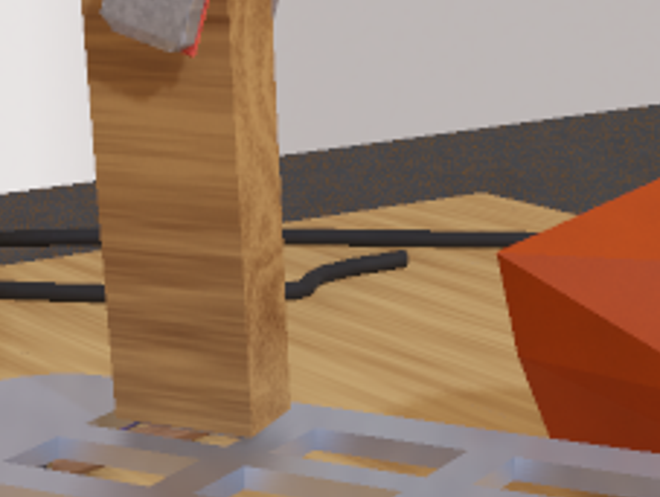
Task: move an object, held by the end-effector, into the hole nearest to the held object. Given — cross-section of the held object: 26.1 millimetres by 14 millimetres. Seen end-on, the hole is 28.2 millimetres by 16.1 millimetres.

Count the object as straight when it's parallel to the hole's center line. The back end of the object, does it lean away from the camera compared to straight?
No

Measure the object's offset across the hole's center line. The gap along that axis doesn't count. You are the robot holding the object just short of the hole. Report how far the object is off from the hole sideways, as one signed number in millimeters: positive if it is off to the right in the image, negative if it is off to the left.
+4 mm

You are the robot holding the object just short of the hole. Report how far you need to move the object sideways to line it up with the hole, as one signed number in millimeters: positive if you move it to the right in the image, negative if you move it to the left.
-4 mm

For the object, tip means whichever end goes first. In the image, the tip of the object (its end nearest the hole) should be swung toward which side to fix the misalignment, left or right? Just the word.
left

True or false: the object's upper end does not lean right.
true

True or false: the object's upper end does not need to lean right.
false

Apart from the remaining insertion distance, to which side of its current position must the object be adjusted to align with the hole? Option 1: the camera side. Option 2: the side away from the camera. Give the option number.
2

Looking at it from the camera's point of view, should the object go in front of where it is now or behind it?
behind

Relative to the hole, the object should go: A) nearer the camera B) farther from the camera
B
